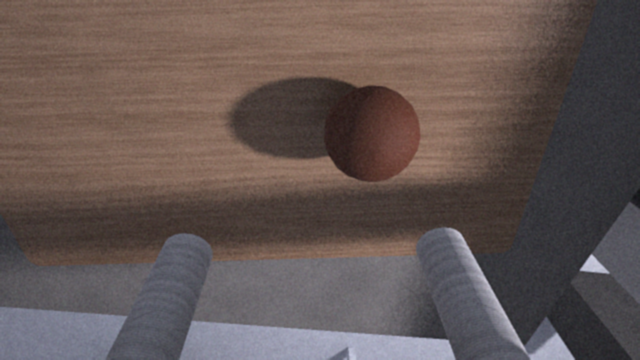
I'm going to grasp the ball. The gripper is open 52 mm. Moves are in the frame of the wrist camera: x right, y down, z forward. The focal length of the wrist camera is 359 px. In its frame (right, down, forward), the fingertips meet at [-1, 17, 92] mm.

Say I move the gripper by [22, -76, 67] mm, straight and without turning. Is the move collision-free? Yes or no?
Yes
